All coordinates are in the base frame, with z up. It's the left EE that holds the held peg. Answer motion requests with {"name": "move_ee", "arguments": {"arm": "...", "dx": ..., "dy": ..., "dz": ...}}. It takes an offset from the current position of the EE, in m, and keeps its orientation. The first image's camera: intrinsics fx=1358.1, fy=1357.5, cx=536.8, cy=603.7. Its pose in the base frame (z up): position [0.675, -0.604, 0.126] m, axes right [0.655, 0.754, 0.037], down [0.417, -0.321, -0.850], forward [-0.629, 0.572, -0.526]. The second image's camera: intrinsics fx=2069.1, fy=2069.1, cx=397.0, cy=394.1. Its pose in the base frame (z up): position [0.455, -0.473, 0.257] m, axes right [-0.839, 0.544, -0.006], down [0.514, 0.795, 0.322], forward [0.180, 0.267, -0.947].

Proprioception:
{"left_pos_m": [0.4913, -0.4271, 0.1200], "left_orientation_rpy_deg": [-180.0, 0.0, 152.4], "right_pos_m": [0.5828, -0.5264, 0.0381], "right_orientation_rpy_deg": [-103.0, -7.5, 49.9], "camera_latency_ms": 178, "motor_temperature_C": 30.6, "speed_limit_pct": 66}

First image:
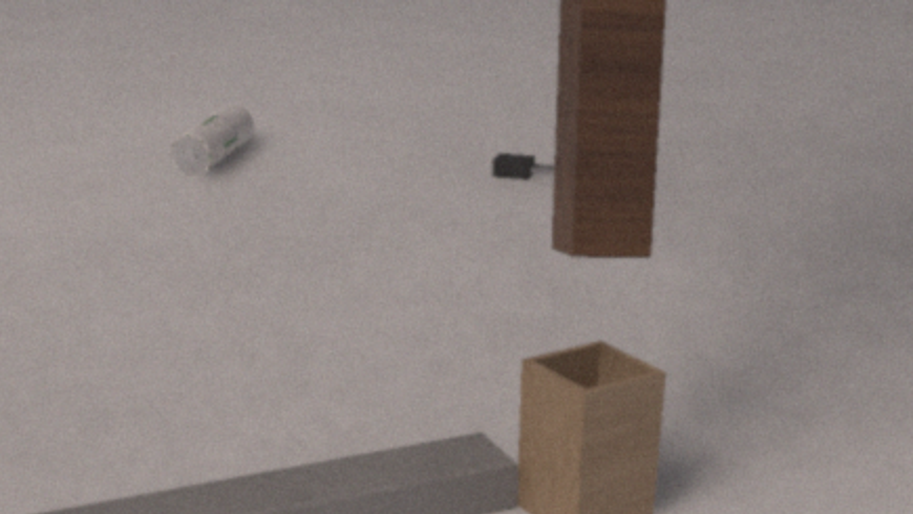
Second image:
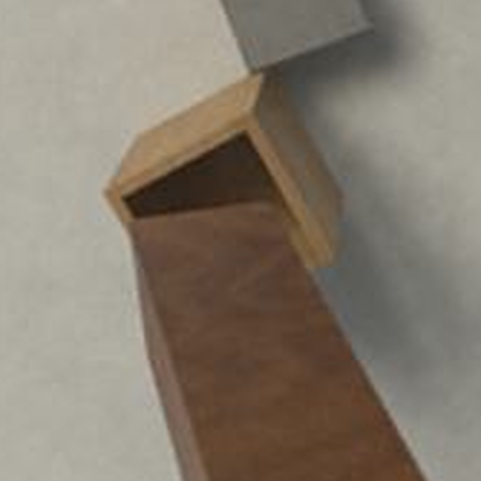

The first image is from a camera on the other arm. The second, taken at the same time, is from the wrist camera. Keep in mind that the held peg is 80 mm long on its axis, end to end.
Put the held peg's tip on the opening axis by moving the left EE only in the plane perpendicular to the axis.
{"name": "move_ee", "arguments": {"arm": "left", "dx": 0.0004, "dy": -0.0004, "dz": 0.0000}}
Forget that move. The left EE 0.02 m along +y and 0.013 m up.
{"name": "move_ee", "arguments": {"arm": "left", "dx": 0.0000, "dy": 0.0200, "dz": 0.0130}}
